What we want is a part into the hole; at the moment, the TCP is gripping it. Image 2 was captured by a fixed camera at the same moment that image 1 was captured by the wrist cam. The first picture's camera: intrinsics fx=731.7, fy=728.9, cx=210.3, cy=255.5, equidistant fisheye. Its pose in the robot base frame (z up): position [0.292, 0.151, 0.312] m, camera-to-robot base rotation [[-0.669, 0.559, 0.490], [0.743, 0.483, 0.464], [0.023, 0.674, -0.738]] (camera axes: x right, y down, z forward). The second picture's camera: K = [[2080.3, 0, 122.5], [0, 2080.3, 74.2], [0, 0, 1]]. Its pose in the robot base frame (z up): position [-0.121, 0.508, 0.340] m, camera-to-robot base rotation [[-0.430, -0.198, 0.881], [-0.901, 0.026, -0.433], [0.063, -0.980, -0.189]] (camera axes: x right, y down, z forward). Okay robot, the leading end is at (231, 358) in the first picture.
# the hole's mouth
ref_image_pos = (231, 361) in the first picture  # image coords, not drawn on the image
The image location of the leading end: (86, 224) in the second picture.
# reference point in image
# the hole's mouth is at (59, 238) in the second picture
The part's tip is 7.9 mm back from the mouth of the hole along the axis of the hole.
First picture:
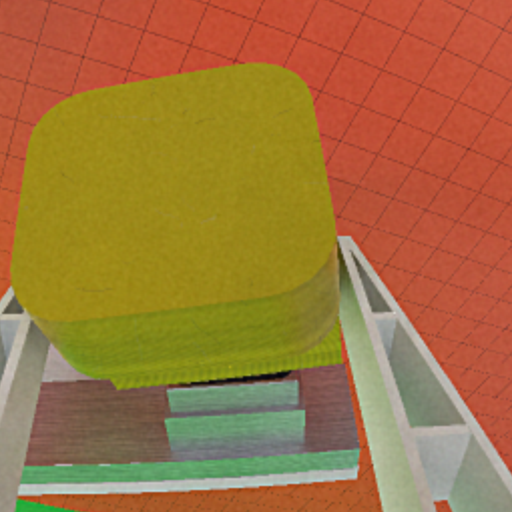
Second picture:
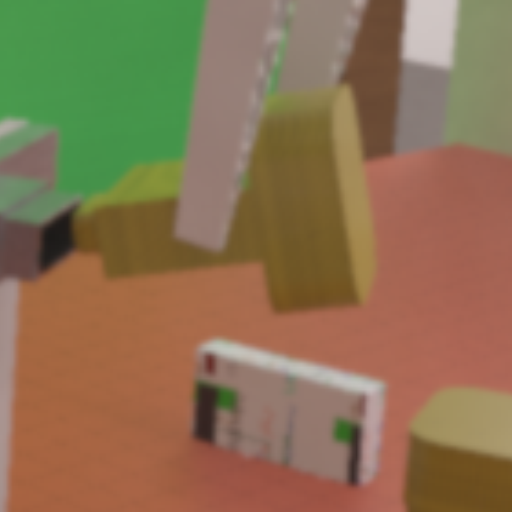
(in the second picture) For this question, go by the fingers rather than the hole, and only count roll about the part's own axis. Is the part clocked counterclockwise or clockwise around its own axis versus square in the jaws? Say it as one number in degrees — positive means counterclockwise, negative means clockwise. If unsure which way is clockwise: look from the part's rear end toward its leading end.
2
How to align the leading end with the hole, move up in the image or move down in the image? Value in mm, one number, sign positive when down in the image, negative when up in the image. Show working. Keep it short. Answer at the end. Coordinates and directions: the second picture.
Leading end at (86, 224), hole at (59, 238)
Gap along the axis ≈ 7.9 mm
Pushed straight in, it lands at (60, 220)
Its miss has a component of 17.2 px up in the image
Scale that way ≈ 3.48 px/mm
Offset = 17.2 / 3.48 = 4.9 mm
=> 4.9
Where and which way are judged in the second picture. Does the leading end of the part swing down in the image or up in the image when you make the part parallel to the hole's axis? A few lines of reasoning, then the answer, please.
Leading end at (86, 224)
50 mm back along its center line: (257, 203)
If it were straight, that would be at (255, 249)
The difference has a component of 45.7 px up in the image
At about 3.58 px/mm, that's 45.7 / 3.58 = 12.8 mm
Its rear end leans asin(12.8 / 50) = 15° that way, so its leading end points down in the image
=> Up
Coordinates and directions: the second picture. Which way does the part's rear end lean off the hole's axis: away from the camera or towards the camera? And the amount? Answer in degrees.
Away, 3°
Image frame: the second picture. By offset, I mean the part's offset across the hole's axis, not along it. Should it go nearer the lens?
No
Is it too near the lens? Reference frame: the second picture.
Yes
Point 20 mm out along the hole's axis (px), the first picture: (227, 314)
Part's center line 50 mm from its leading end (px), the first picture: (195, 259)
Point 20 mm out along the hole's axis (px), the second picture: (125, 247)
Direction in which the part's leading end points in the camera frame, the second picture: [-0.97, 0.13, 0.22]
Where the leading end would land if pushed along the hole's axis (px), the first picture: (233, 376)
